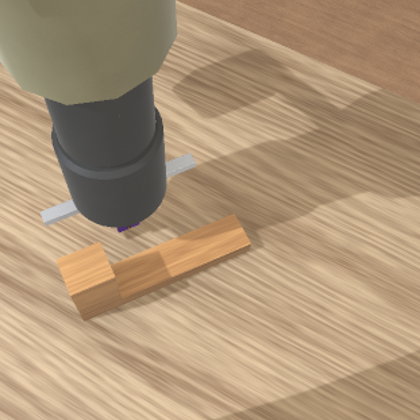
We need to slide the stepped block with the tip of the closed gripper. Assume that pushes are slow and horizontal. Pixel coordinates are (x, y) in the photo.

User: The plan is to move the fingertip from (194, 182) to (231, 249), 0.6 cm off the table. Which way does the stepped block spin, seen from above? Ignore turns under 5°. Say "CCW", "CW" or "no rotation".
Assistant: CW
